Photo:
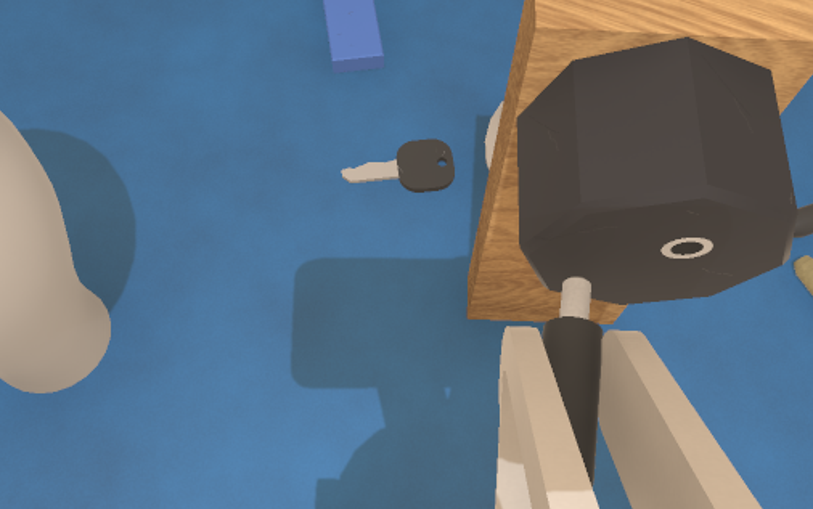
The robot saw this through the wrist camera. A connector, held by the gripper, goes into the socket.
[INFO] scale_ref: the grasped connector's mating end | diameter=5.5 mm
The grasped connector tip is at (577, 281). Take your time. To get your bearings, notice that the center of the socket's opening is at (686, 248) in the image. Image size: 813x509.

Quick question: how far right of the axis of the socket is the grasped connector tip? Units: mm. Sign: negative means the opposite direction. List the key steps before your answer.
Tip at (577, 281), socket at (686, 248)
Gap along the axis ≈ 3.2 mm
Pushed straight in, it lands at (576, 266)
Its miss has a component of 111.5 px left
Scale that way ≈ 5.4 px/mm
Offset = 111.5 / 5.4 = 20.6 mm
So: -20.6
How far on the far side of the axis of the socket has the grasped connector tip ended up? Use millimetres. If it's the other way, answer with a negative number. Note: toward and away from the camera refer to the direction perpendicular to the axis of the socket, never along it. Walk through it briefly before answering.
Tip at (577, 281), socket at (686, 248)
Gap along the axis ≈ 3.2 mm
Pushed straight in, it lands at (576, 266)
Its miss has a component of 8.8 px away from the camera
Scale that way ≈ 2.11 px/mm
Offset = 8.8 / 2.11 = 4.2 mm
So: 4.2
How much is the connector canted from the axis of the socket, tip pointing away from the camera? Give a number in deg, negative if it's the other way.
10
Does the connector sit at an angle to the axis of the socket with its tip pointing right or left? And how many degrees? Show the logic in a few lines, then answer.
Tip at (577, 281)
20 mm back along its center line: (569, 374)
If it were straight, that would be at (582, 381)
The difference has a component of 11.4 px left
At about 5.52 px/mm, that's 11.4 / 5.52 = 2.1 mm
Its tail end leans asin(2.1 / 20) = 6° that way, so its tip points right
So: right, 6°
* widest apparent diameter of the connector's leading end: 20 px
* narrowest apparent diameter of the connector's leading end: 10 px
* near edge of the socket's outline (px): (687, 241)
